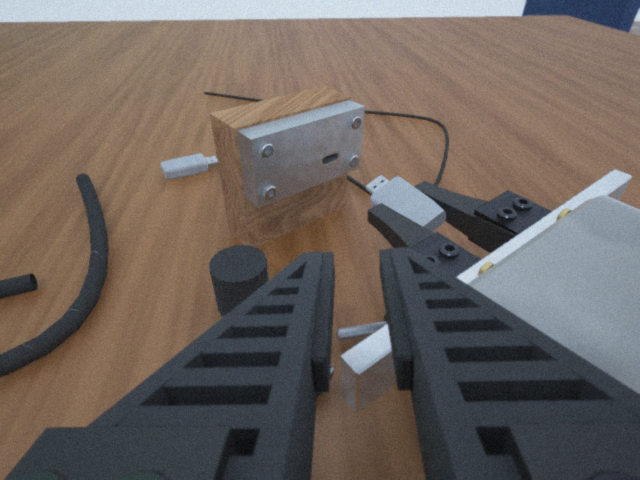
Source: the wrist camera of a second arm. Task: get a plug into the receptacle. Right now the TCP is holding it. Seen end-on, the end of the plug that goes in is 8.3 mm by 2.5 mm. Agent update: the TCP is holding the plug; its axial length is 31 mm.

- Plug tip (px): (373, 182)
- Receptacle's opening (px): (330, 158)
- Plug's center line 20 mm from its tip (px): (408, 209)
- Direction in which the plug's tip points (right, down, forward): [-0.52, -0.57, 0.64]
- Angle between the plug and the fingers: 5°
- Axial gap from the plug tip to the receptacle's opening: 25.6 mm
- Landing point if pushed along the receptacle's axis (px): (330, 158)
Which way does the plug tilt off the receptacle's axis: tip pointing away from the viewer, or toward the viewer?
Away
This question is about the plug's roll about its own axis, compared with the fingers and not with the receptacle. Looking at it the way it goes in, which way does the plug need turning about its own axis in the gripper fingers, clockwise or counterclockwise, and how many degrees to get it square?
20° clockwise
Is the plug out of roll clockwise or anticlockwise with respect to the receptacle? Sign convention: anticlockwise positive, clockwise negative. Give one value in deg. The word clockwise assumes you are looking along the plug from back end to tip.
24
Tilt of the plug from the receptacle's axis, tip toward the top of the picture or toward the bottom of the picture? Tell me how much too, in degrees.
7° up
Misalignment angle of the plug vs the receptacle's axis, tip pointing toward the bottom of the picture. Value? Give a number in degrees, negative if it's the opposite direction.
-7
